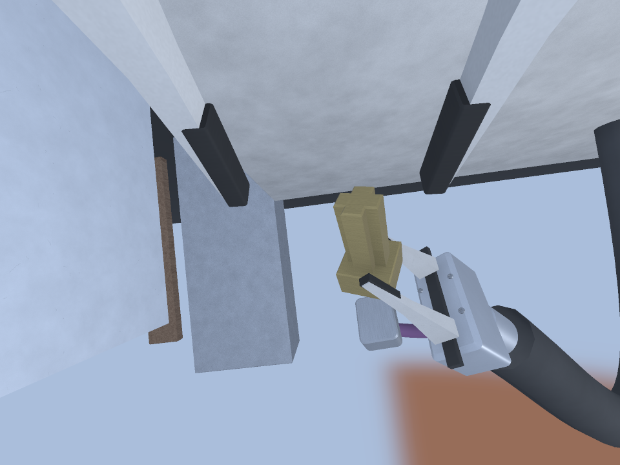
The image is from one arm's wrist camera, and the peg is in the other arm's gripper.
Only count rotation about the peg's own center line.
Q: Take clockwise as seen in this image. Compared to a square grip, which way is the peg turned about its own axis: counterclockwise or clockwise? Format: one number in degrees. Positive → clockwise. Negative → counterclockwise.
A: +19
